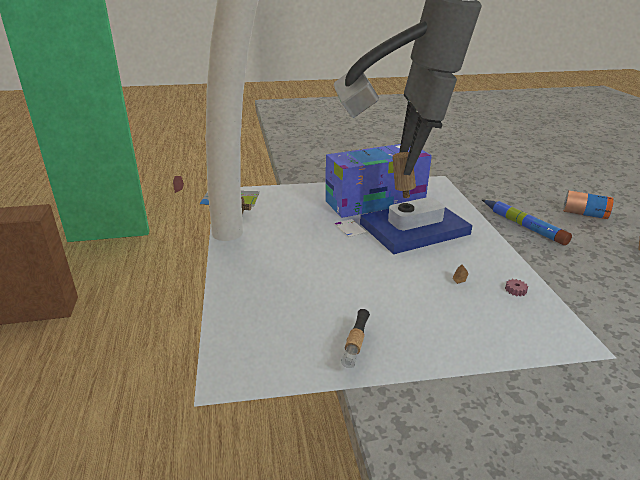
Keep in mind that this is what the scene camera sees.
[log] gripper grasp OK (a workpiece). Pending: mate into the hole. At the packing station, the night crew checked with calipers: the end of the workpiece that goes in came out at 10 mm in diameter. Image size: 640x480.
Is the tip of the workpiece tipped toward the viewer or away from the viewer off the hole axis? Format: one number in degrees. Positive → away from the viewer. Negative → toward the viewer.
-3.1
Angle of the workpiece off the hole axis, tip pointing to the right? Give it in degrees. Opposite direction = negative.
10.8
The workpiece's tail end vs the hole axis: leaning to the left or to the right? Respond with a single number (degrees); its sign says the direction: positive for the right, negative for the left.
-10.8
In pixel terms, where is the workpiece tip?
(406, 197)
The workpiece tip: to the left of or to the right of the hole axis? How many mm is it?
Left, 1.4 mm
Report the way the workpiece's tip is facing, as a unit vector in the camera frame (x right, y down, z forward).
[0.16, 0.90, 0.41]
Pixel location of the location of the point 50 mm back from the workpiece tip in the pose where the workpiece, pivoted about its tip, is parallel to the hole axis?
(410, 162)
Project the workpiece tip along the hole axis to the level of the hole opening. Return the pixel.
(405, 205)
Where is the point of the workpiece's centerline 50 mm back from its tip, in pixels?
(402, 162)
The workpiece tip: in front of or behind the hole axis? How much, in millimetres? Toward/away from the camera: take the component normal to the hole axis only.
Can't tell exactly from this view: probably between 4.0 mm in front and 10.0 mm behind. I'd look again from closer, or from another side.
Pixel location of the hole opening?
(406, 206)
